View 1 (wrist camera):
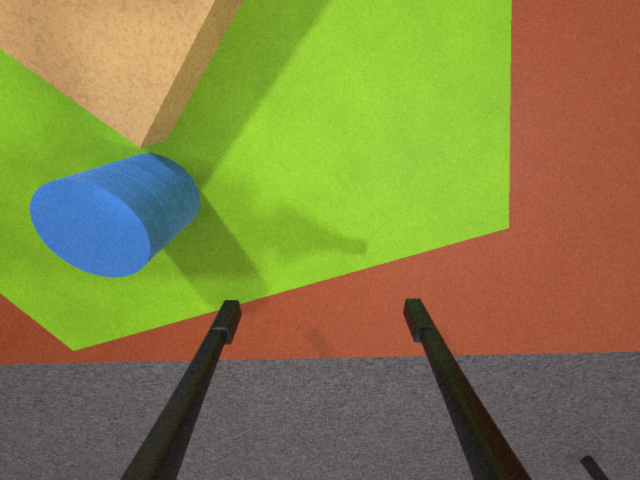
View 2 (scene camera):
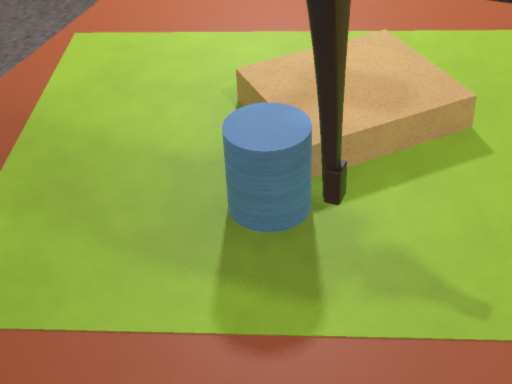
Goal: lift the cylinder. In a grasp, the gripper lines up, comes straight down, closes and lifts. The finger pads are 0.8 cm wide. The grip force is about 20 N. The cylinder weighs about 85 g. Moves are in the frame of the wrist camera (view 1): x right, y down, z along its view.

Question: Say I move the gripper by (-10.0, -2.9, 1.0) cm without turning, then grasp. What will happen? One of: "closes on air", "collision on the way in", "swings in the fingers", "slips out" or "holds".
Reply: slips out
